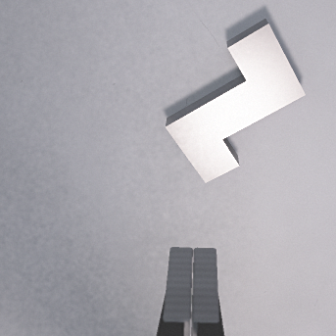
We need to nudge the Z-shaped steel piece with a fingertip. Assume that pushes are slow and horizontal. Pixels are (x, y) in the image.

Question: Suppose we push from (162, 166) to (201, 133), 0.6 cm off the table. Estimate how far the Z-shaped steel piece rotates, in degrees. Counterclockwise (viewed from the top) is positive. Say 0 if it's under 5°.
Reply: 0
